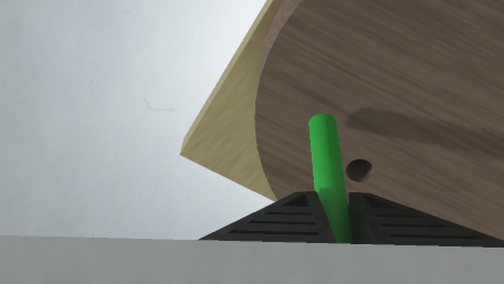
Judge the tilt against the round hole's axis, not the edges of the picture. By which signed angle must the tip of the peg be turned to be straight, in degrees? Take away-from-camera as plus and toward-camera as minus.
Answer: +14°
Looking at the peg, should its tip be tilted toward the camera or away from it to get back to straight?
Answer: away
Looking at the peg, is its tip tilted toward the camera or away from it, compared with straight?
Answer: toward
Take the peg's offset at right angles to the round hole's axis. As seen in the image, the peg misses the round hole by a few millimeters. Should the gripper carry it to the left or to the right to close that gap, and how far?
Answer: To the right, 6 mm
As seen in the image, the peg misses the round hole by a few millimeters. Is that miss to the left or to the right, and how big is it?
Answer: To the left, 6 mm
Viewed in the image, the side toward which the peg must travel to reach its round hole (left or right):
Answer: Right
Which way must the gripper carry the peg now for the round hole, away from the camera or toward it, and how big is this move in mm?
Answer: Away from the camera, 15 mm.
